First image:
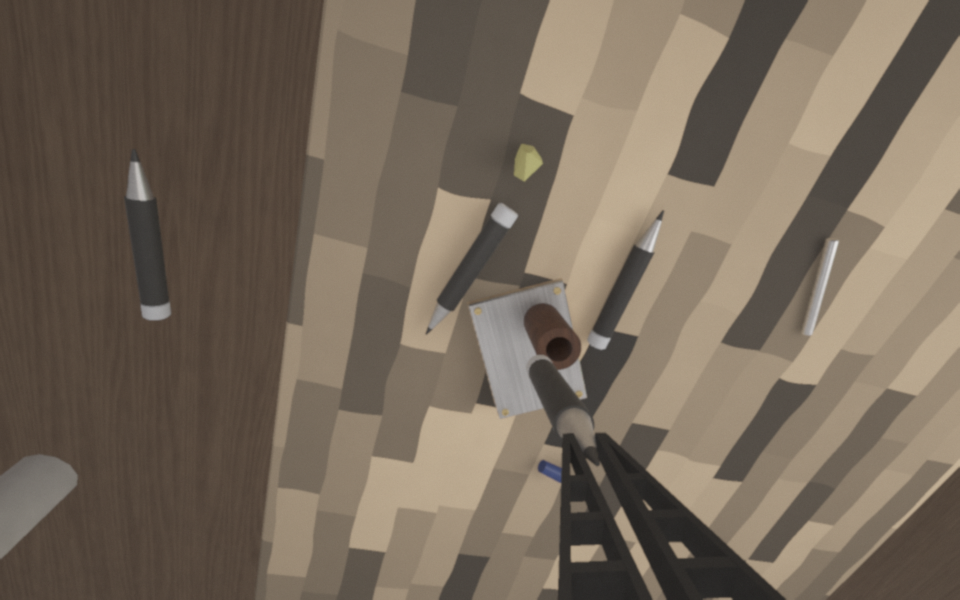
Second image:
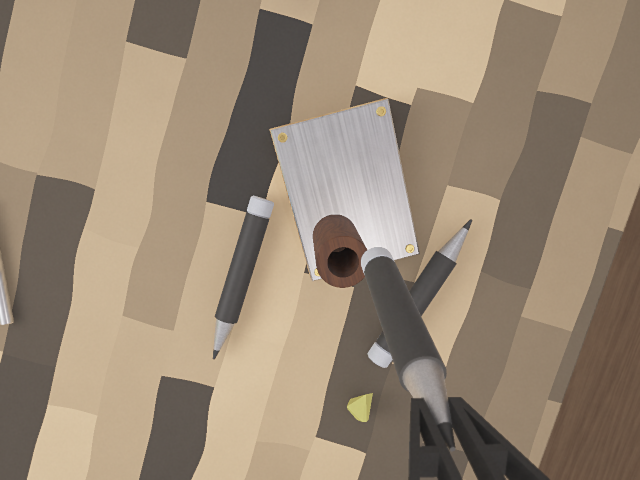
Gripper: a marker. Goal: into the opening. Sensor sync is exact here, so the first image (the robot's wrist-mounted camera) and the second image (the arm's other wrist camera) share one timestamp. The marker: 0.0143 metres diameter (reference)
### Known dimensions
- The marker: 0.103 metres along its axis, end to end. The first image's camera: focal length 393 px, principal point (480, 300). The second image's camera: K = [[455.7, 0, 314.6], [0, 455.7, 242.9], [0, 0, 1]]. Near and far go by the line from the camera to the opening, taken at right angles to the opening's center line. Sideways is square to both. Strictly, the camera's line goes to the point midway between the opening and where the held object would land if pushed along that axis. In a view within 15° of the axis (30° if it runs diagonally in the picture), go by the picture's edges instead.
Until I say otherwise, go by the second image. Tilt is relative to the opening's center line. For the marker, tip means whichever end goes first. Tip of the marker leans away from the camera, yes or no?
No
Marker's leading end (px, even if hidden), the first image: (539, 367)
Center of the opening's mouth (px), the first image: (559, 349)
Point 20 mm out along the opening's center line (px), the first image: (567, 363)
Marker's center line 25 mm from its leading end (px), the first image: (547, 381)
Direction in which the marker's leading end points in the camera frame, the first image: [-0.01, -0.09, 1.00]
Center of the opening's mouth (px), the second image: (343, 262)
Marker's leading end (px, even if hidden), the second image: (376, 260)
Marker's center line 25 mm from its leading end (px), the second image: (387, 288)
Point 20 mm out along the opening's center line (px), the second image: (347, 276)
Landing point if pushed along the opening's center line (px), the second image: (371, 252)
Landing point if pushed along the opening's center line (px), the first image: (535, 357)
